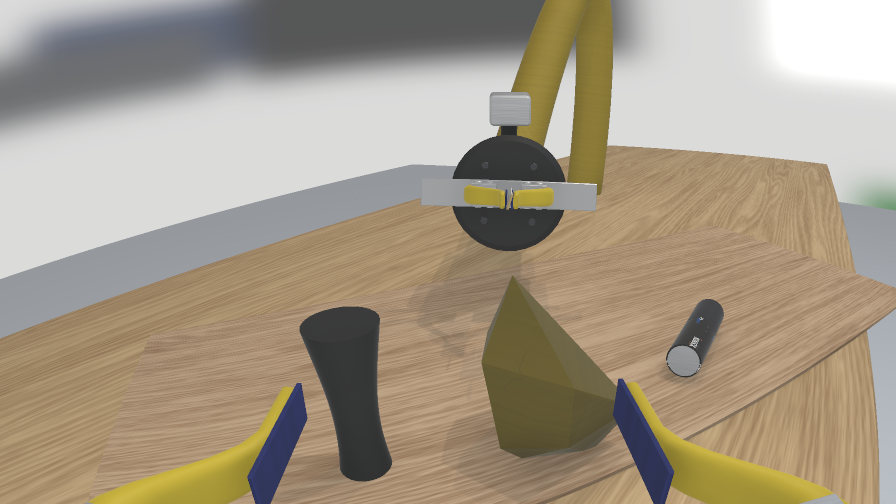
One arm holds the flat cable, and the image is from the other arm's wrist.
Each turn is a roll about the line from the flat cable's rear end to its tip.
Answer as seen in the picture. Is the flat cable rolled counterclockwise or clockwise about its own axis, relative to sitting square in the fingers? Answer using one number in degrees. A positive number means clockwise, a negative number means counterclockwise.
16

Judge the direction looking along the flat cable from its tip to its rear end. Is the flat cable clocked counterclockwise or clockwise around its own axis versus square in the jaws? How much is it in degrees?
16° clockwise

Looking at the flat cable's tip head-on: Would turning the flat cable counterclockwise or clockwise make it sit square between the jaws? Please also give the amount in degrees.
16° counterclockwise

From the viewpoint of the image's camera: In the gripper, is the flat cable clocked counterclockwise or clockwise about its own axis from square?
Clockwise
